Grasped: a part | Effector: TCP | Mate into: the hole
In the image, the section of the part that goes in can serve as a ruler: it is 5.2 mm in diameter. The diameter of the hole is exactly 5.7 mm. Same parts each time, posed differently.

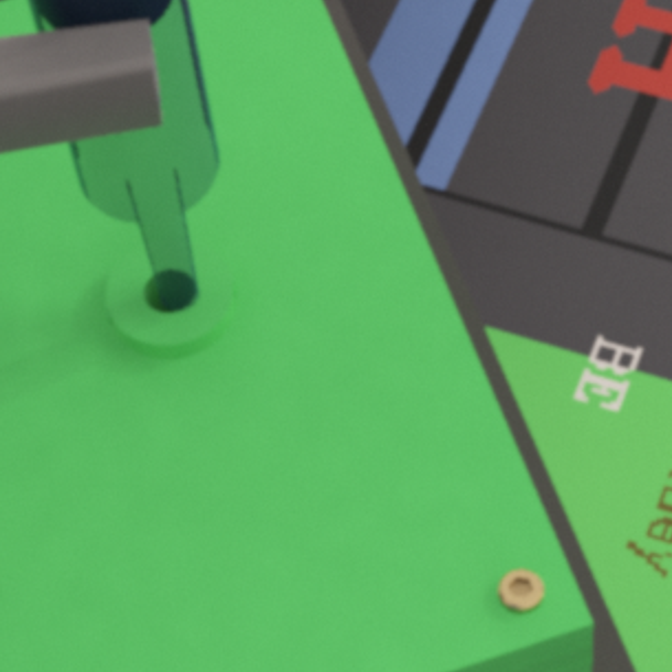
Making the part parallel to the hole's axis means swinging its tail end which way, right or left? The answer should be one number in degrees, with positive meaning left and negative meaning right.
-1
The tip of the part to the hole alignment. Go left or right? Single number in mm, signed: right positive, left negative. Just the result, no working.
-1
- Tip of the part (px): (179, 294)
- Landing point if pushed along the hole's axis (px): (180, 295)

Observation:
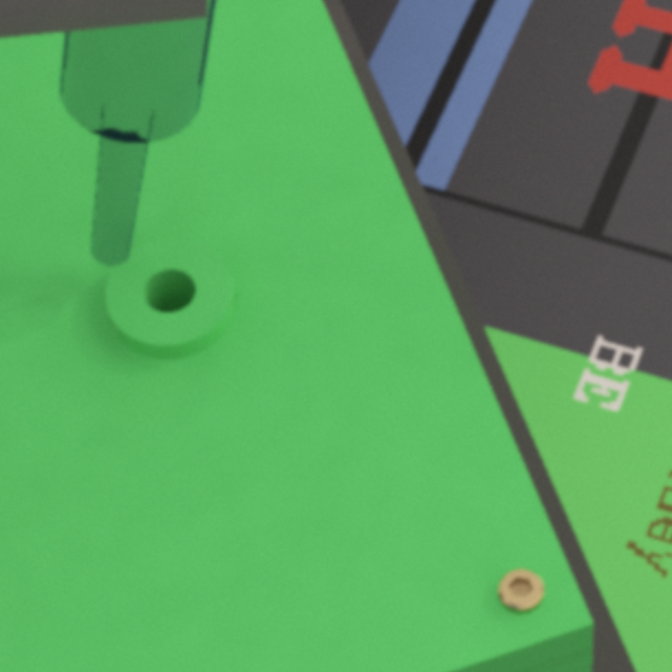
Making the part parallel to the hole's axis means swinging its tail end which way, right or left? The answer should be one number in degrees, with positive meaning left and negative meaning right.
13
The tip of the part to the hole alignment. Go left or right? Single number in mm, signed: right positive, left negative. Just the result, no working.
5
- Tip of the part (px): (110, 251)
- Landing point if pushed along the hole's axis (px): (113, 267)

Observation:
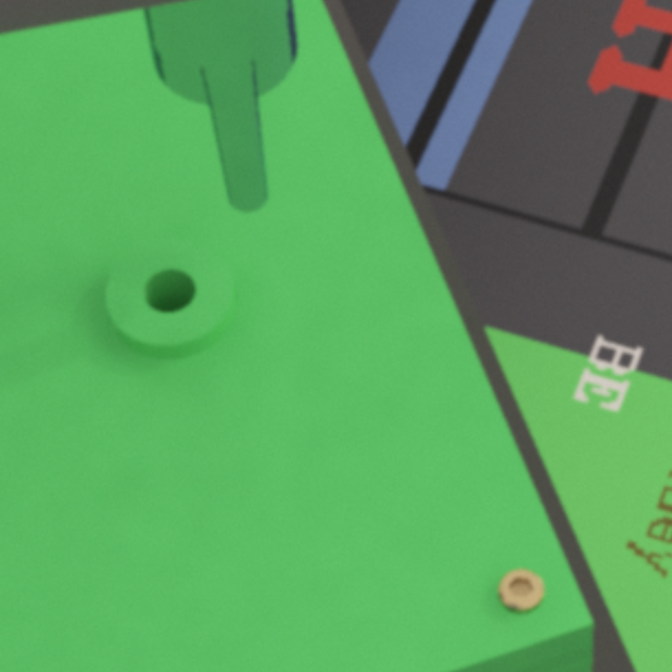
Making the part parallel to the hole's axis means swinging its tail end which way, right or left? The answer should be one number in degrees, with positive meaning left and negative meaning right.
0
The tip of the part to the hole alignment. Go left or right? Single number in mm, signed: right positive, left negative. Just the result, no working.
-10
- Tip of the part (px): (248, 196)
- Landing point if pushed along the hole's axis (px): (257, 253)

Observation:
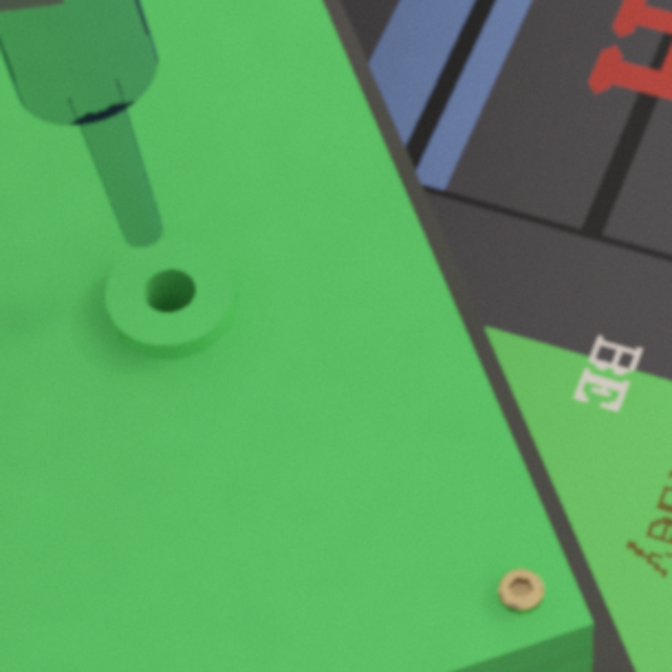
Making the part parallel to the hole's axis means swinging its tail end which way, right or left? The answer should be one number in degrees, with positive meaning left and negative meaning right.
-5
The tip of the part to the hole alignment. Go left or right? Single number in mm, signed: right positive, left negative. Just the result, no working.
1
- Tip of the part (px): (144, 232)
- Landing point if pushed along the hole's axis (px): (155, 287)

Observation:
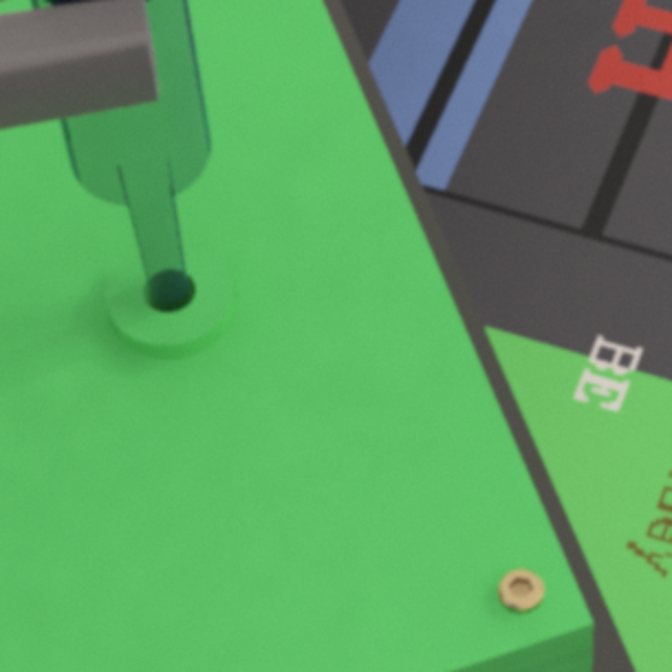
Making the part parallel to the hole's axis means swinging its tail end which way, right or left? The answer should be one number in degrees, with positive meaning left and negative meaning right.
0
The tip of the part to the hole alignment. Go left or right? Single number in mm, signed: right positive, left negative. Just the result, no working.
0
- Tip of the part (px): (168, 286)
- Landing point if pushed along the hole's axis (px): (169, 291)

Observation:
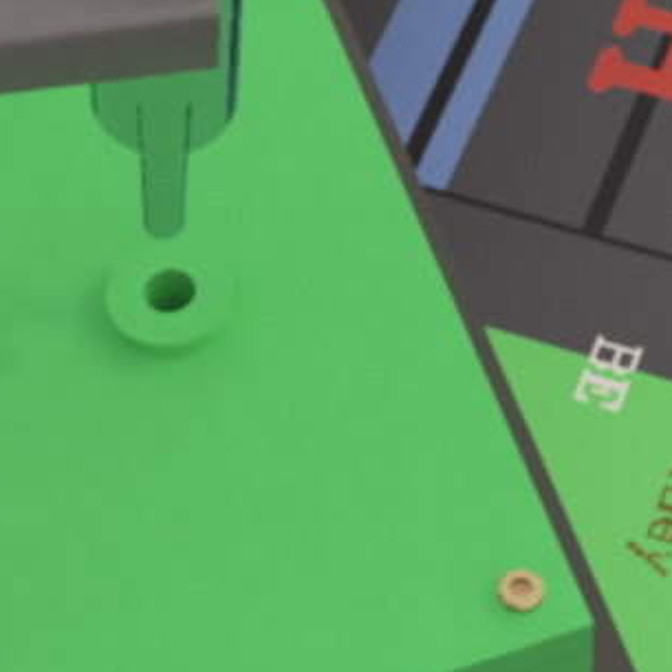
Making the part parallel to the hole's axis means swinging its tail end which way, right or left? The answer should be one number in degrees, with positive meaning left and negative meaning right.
6
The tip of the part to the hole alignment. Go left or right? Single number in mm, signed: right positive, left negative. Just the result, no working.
-1
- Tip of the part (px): (163, 222)
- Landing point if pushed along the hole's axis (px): (174, 276)

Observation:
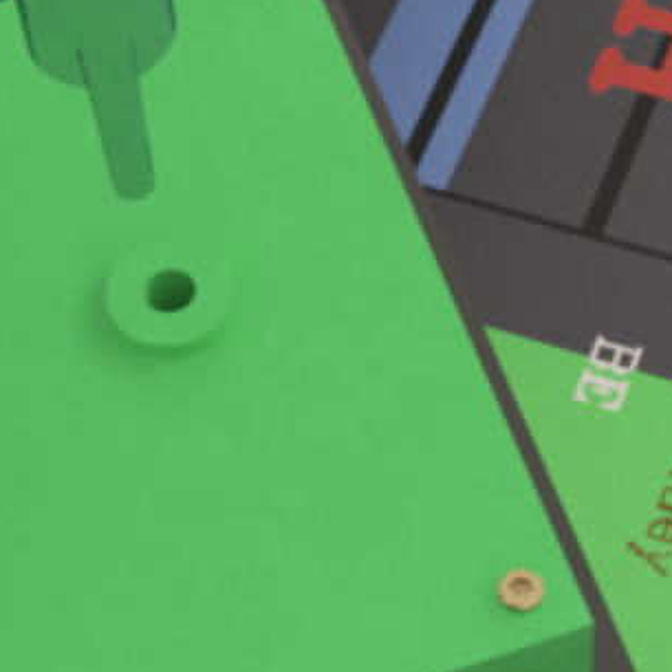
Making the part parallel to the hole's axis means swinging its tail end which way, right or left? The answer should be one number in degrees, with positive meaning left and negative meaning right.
0
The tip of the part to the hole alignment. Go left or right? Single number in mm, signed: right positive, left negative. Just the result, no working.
1
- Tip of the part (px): (134, 184)
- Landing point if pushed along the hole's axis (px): (157, 291)

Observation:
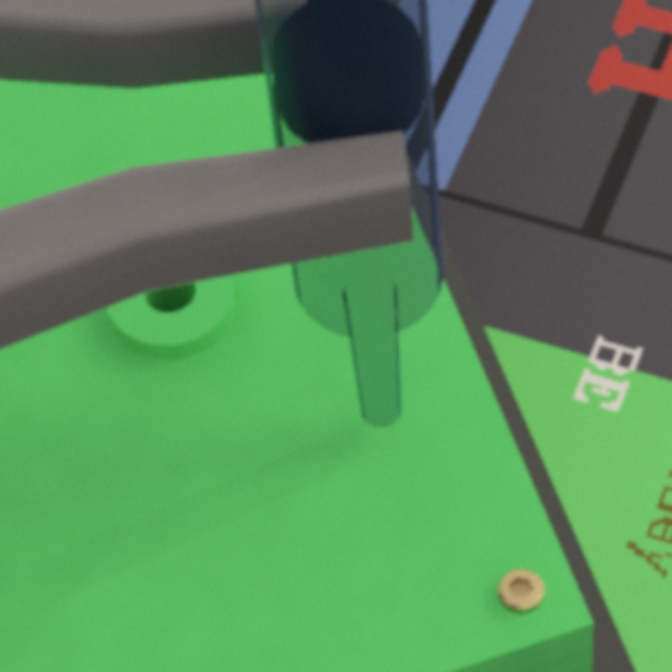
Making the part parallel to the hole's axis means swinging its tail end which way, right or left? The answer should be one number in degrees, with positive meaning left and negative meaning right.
0
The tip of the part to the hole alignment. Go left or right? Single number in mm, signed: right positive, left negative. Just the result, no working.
-20
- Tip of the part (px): (381, 410)
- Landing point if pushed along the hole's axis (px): (382, 418)
